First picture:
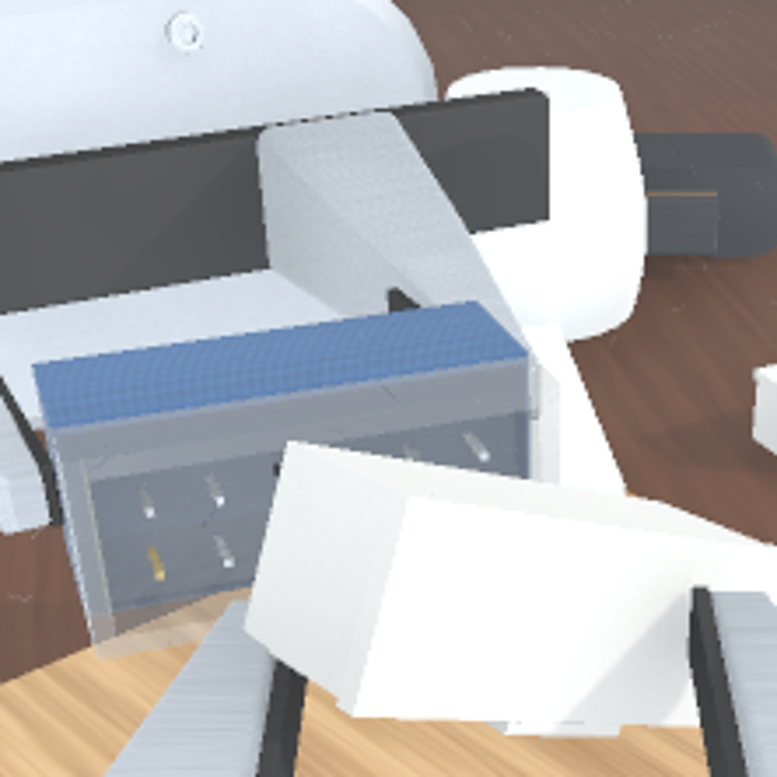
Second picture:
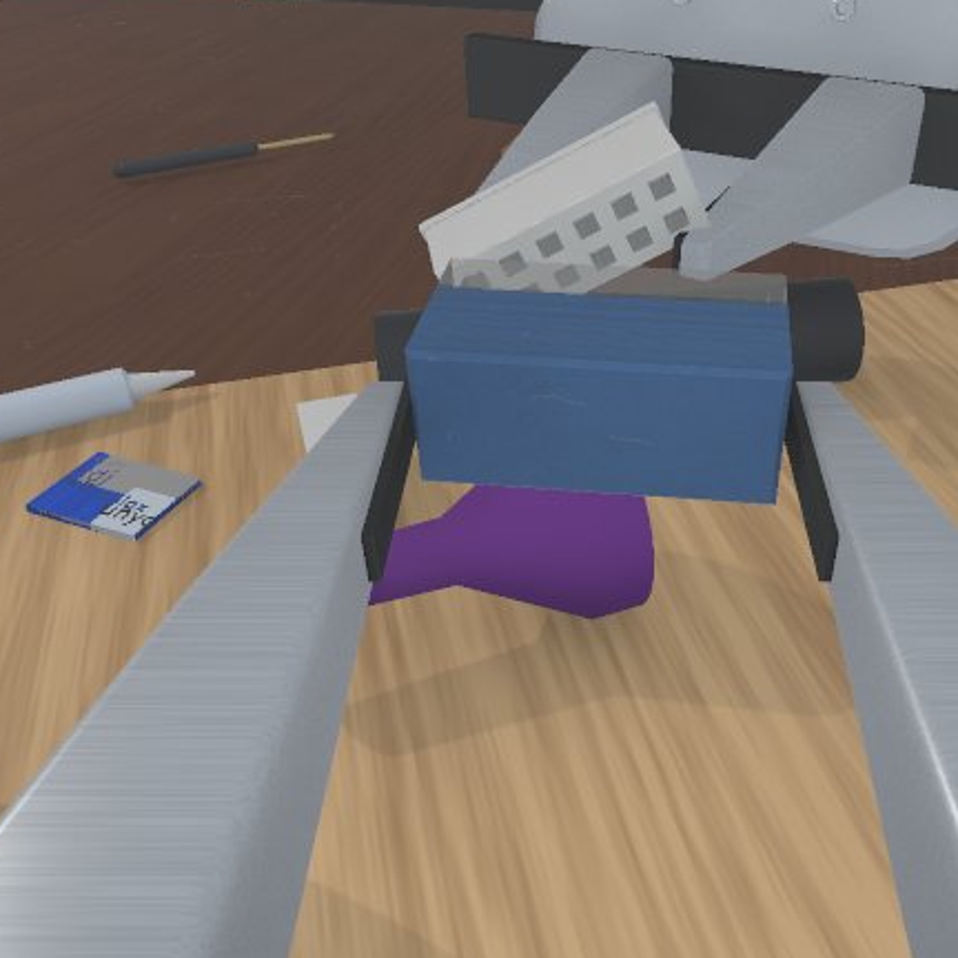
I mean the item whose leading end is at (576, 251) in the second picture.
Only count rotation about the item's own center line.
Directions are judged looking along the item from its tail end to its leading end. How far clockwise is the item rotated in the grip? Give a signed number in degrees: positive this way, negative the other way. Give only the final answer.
21
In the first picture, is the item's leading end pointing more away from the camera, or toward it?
Away
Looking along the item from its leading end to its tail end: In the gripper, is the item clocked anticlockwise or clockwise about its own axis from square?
Anticlockwise
